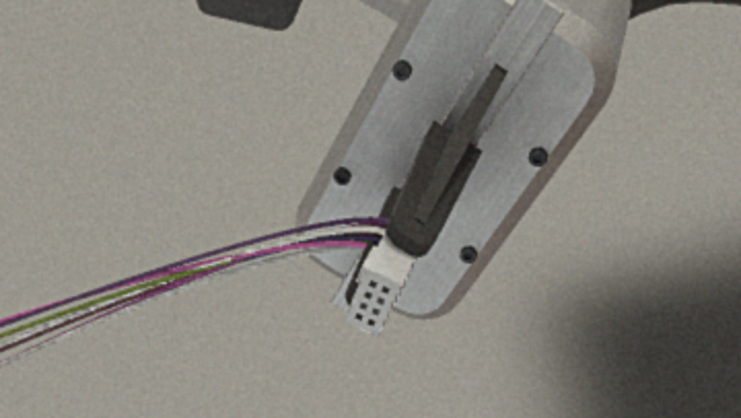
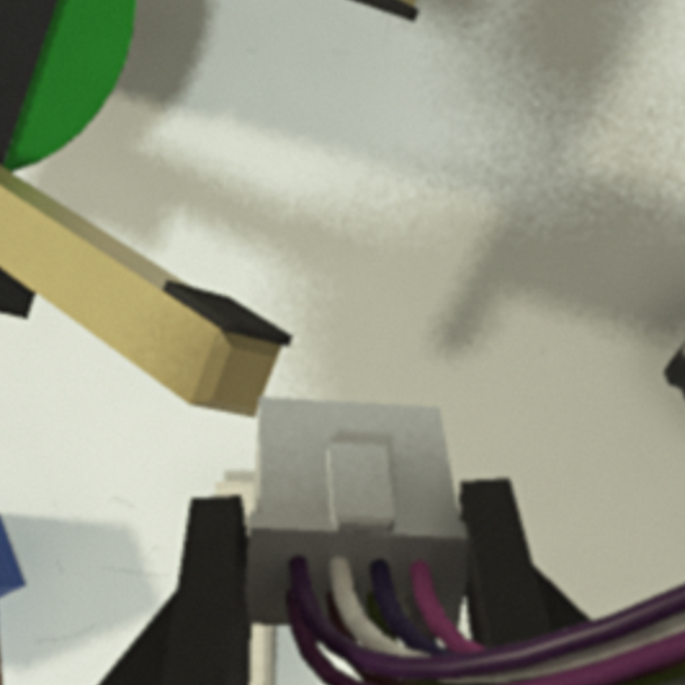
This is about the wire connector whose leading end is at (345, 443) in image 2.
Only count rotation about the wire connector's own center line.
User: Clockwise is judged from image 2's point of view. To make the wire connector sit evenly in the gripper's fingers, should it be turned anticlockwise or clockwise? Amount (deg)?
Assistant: 9° anticlockwise
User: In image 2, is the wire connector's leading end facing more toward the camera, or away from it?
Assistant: away
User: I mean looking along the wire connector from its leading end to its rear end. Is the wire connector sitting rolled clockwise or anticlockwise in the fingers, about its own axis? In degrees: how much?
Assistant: 9° anticlockwise
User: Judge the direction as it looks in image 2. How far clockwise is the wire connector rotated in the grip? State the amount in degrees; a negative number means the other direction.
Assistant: +9
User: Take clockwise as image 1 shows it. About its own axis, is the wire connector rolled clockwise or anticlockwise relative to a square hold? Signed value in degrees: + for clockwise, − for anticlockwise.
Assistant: -9
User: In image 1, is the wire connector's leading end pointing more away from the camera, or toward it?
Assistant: toward
